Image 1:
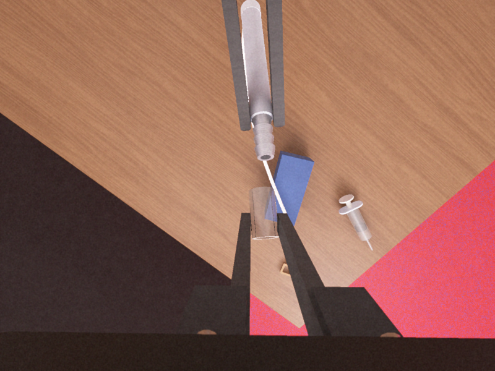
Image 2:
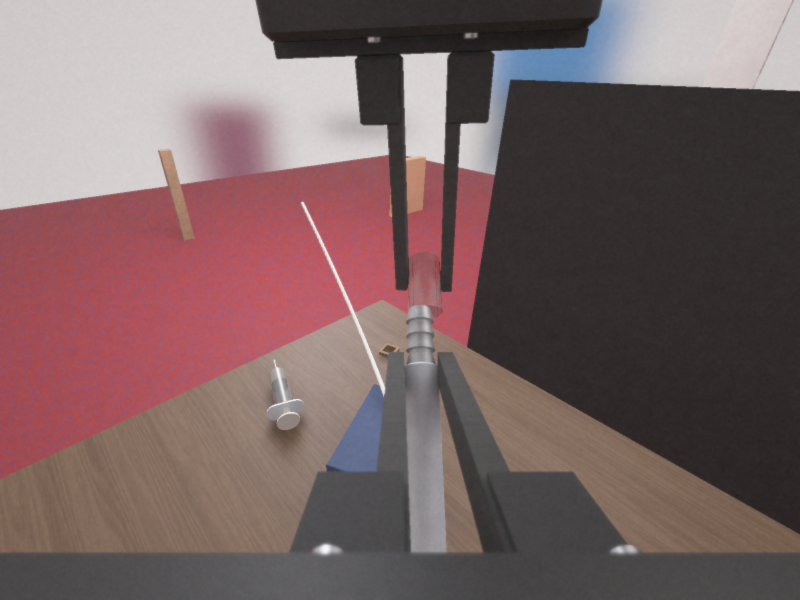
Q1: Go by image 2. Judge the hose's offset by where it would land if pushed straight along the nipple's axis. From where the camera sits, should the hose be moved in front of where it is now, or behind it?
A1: in front
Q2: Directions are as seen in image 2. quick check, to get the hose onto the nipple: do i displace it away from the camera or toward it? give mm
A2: toward the camera, 29.0 mm
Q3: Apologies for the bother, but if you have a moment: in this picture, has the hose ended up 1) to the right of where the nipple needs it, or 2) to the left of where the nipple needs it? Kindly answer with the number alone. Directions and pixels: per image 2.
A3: 1
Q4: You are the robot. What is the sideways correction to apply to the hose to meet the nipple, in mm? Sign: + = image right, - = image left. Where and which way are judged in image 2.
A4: -2.8 mm
